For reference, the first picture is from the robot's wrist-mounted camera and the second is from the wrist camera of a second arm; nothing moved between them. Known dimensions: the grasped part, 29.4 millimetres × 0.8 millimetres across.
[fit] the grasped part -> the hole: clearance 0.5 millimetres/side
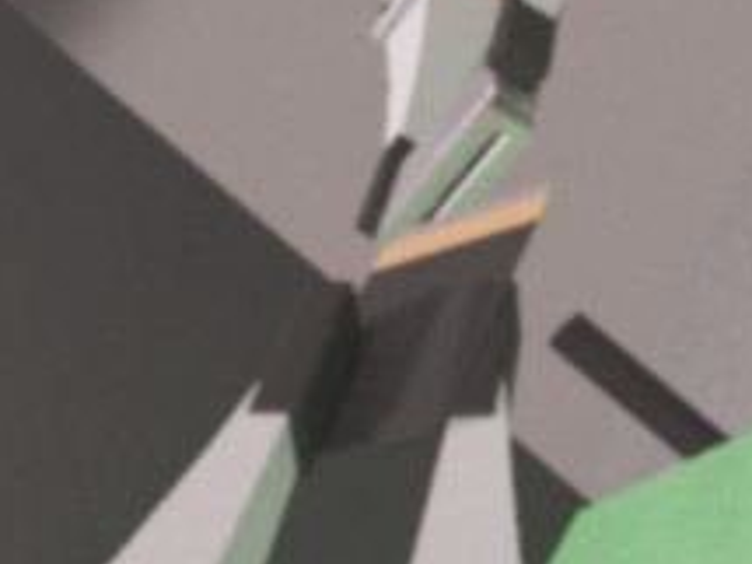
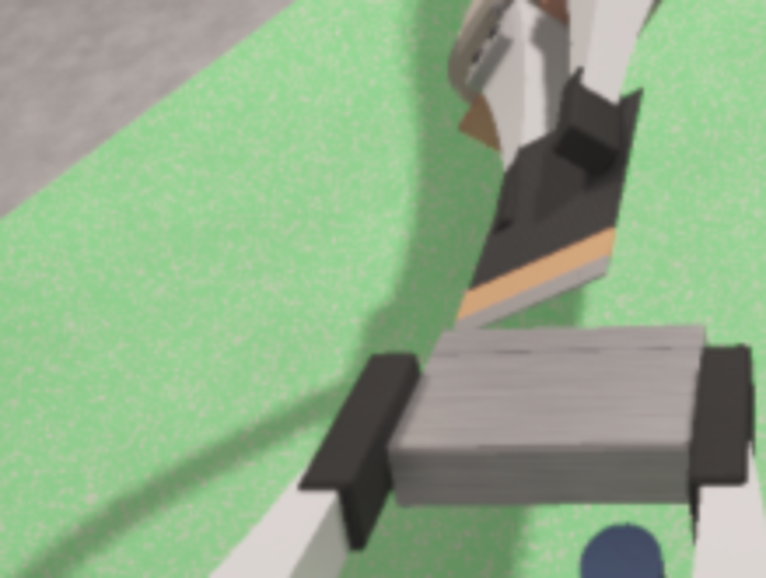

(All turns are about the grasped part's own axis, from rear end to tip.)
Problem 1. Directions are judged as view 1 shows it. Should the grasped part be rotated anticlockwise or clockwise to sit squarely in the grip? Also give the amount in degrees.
clockwise, 24.4°

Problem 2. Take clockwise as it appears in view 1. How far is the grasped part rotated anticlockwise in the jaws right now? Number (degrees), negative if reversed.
24.4
